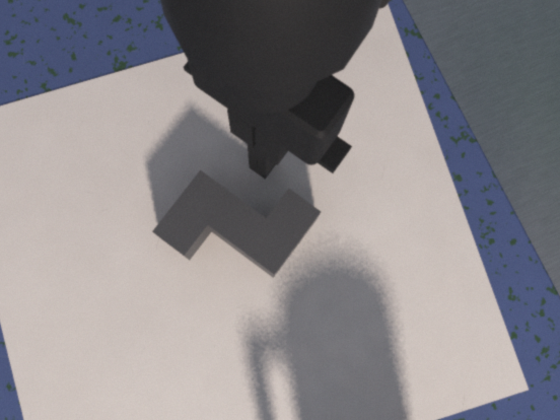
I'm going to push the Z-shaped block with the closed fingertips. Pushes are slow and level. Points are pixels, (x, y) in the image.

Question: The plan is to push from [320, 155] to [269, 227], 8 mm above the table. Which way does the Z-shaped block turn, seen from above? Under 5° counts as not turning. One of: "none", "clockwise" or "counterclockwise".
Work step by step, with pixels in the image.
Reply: In the image, it goes mostly down.
The center of mass is at [237, 225].
The push's line passes right of the center of mass.
Pushing down, right of the center of mass, turns it clockwise.
Answer: clockwise
